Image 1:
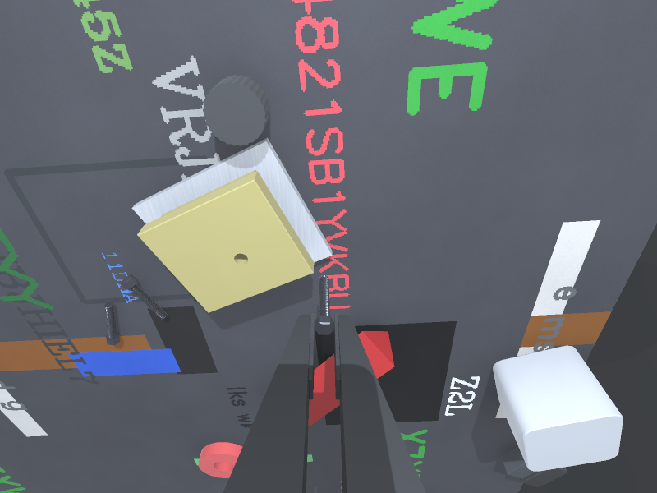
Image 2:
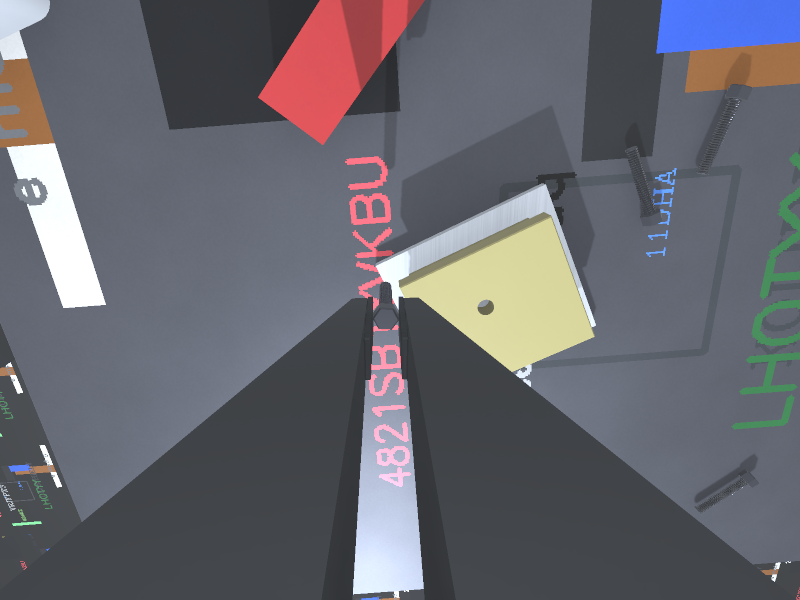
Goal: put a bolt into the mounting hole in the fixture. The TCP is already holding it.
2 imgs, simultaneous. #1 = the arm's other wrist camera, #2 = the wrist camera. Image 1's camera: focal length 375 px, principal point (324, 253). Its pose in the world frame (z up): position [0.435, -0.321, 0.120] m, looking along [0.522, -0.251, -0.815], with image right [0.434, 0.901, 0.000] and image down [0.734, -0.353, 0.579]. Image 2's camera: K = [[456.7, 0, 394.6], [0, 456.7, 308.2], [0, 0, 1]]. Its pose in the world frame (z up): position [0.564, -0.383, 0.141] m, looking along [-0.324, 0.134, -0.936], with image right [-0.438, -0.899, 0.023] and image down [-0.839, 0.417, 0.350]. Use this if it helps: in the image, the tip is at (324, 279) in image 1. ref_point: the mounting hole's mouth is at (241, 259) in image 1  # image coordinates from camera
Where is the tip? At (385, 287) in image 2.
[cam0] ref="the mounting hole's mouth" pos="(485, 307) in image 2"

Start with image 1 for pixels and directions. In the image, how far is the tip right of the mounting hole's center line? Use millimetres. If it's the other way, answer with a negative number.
35

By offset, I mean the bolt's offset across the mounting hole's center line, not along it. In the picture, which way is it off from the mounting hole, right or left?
right

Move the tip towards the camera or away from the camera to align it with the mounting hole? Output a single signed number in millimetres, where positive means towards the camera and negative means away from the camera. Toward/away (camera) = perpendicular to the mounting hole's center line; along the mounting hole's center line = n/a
2
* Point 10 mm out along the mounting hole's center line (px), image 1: (236, 274)
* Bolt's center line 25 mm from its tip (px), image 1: (324, 323)
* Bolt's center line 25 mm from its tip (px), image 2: (385, 315)
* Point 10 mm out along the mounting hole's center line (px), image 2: (492, 318)
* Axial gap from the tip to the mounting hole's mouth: 2 mm
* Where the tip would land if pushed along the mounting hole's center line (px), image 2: (385, 284)
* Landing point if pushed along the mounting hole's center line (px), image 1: (324, 275)

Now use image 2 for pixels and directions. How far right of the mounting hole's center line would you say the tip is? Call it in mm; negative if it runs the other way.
-29

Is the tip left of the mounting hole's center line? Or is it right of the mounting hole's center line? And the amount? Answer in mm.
Left, 29 mm
